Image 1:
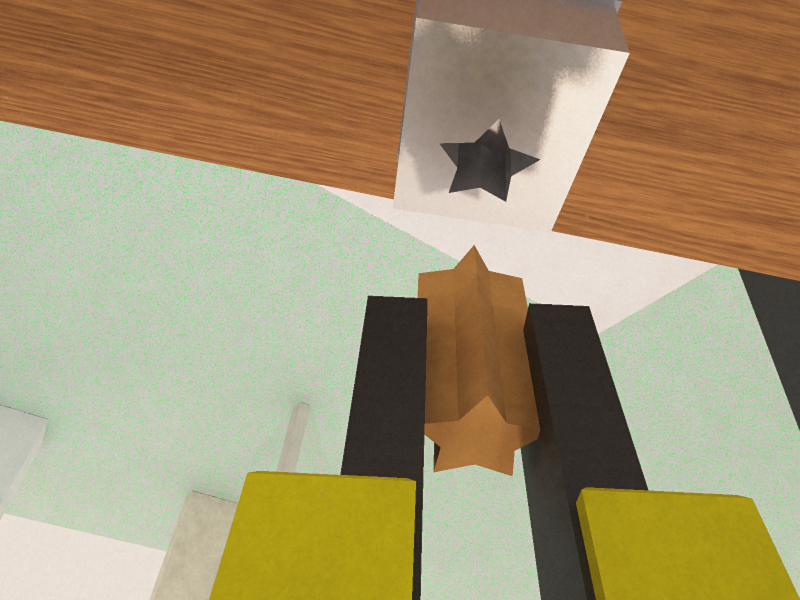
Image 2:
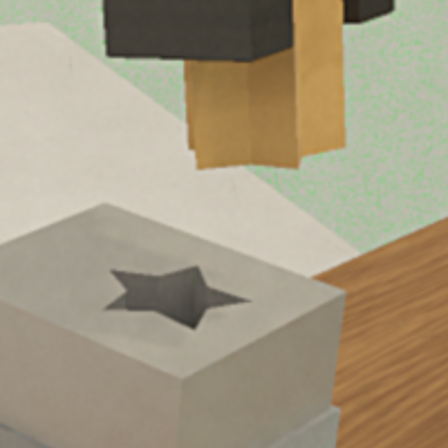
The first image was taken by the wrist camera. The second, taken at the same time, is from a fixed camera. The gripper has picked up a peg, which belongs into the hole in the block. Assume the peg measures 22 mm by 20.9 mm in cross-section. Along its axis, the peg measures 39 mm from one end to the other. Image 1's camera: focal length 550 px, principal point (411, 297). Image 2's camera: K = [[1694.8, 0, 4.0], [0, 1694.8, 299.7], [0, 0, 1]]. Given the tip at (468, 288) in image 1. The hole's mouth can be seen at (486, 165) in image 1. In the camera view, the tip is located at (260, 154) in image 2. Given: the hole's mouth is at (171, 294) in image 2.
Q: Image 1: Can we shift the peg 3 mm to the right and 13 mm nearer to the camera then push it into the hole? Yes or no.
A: No. Swing the peg's rear end 4 deg to the left and 11 deg further from the camera, pivoting on its tip. Roll it 6 deg clockwise, as seen from its rear end. Then make that move, and slide it straight in.
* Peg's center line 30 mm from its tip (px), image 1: (475, 397)
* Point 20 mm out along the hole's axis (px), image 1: (485, 225)
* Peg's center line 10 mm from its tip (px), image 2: (257, 81)
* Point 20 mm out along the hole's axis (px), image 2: (182, 168)
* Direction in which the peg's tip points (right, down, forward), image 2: [0.08, 0.95, 0.29]
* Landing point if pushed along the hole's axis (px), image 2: (242, 325)
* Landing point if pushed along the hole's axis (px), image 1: (471, 208)
